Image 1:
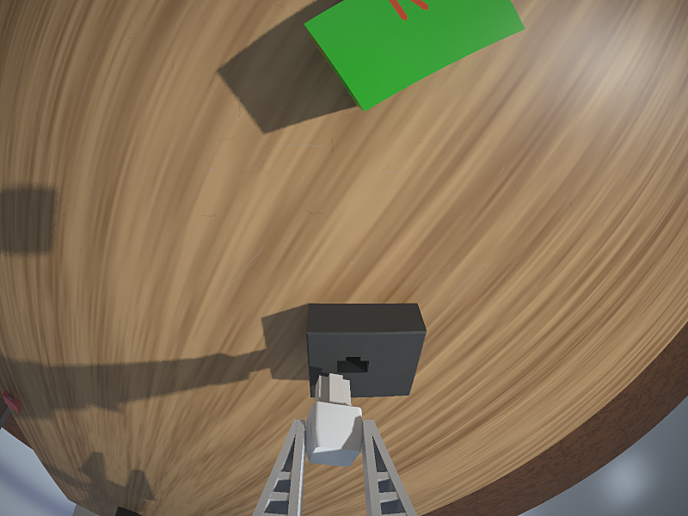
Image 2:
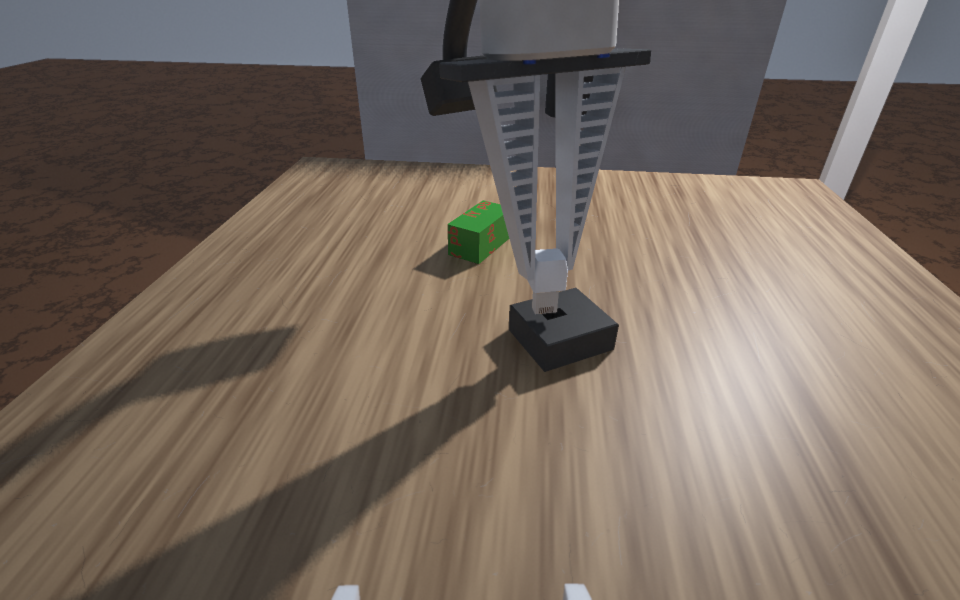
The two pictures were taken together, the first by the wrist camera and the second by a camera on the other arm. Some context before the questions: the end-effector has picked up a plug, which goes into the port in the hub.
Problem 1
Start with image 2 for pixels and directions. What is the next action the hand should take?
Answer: Twist the plug 15° counterclockwise, as seen from its rear end. Move the plug 5.3 mm right and 6.4 mm away from the camera. Then guide it straight in.
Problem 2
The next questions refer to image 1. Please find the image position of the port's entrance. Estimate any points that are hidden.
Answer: (352, 366)
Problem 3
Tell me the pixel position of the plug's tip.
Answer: (332, 382)
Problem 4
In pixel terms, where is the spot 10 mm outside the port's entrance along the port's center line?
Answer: (354, 386)
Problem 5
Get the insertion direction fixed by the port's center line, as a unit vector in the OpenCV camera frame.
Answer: [-0.03, -0.50, 0.87]
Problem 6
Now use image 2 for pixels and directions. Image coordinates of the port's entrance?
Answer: (554, 313)
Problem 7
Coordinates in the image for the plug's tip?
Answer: (544, 310)
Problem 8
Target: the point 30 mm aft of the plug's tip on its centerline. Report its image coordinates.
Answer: (548, 258)
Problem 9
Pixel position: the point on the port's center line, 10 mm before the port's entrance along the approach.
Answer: (555, 298)
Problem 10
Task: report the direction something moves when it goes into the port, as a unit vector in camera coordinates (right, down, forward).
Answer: [-0.01, 0.83, 0.56]
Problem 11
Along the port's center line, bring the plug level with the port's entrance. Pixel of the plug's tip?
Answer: (543, 319)
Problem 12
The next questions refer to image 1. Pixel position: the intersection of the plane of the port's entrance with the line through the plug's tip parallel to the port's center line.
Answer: (332, 370)
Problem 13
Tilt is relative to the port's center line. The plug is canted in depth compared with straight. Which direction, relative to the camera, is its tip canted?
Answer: Away from the camera
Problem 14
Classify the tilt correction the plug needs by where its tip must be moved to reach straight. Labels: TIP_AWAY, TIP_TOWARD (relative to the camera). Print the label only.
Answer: TIP_TOWARD
